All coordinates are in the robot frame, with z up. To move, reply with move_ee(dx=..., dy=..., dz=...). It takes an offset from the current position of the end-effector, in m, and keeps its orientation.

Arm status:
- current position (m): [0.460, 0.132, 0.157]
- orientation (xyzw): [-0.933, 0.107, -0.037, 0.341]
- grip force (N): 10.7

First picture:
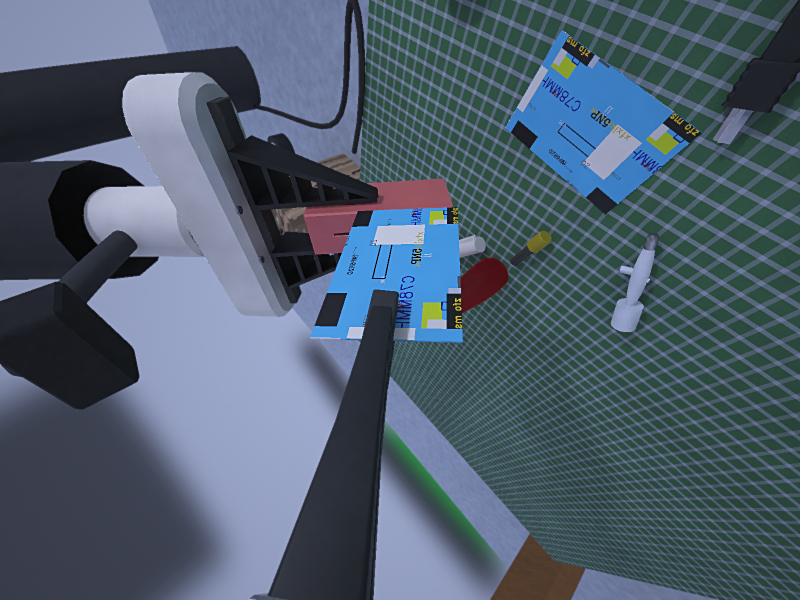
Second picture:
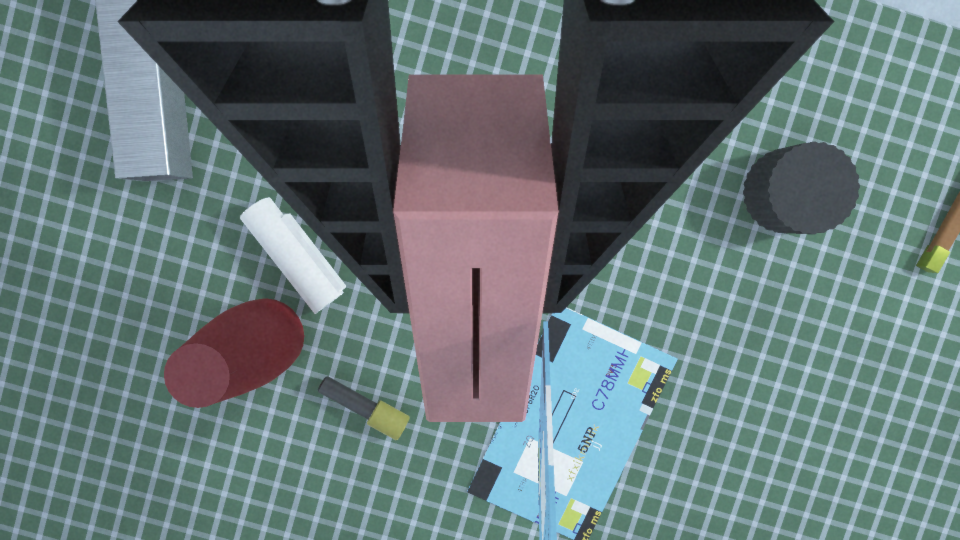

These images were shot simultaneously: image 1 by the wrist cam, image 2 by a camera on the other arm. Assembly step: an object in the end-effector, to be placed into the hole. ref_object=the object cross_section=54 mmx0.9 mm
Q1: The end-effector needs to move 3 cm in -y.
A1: move_ee(dx=0.000, dy=-0.030, dz=0.000)
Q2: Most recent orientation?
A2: [-0.933, 0.107, -0.037, 0.341]
